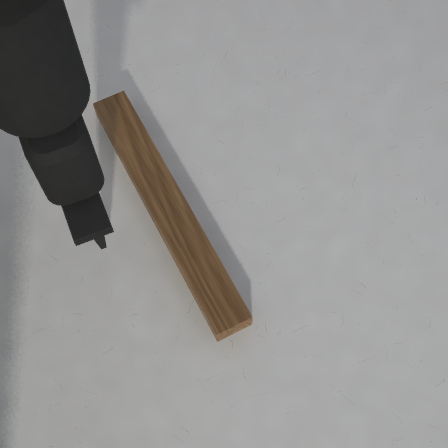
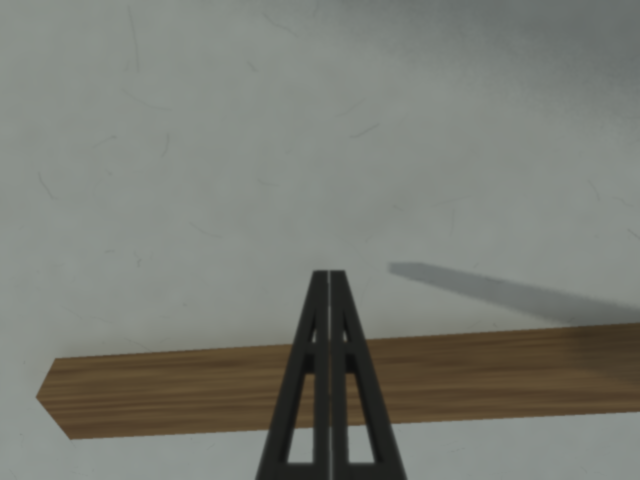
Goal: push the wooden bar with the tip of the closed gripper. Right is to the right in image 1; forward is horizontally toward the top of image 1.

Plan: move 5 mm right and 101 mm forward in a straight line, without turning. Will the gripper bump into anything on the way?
Yes
